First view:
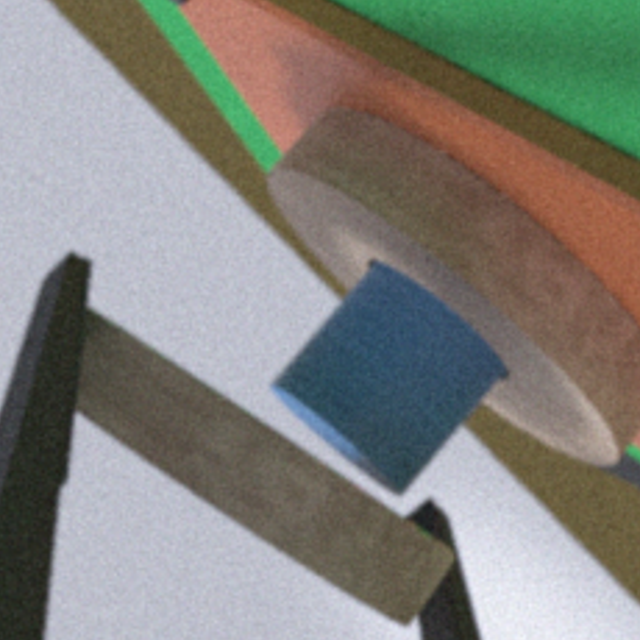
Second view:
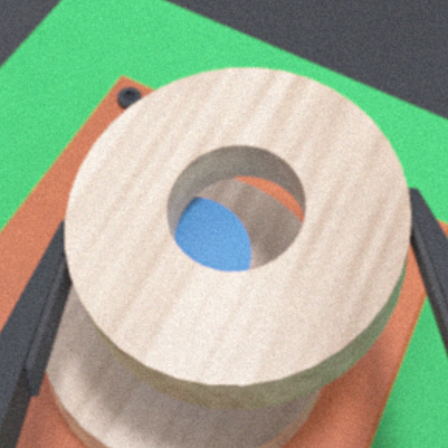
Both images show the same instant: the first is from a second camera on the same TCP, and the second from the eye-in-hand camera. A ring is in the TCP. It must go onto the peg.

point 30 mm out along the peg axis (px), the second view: (190, 142)
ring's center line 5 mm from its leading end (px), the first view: (237, 463)
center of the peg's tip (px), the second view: (189, 251)
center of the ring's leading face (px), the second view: (241, 235)
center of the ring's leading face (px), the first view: (263, 424)
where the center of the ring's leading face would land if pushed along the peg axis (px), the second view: (240, 248)
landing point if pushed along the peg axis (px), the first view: (286, 396)

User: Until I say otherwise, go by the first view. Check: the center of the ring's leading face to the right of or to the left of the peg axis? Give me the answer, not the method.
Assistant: left

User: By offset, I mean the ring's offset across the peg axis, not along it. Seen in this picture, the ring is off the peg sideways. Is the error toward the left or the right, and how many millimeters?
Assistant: Toward the left, 7 mm

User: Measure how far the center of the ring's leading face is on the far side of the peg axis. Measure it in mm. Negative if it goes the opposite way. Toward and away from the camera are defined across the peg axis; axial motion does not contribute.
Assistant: -3

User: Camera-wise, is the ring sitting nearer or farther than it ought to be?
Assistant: nearer
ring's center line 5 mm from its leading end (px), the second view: (238, 219)

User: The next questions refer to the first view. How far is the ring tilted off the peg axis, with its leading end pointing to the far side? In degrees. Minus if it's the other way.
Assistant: -3
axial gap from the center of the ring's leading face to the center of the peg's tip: 4 mm

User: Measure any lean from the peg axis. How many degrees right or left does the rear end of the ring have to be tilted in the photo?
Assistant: 6° left.

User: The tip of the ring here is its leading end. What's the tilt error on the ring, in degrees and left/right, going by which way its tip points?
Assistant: 6° left
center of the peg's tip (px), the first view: (335, 441)

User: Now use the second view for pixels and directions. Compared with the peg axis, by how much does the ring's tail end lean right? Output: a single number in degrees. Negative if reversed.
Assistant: -7

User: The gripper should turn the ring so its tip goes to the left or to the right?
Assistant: So the tip goes to the left.
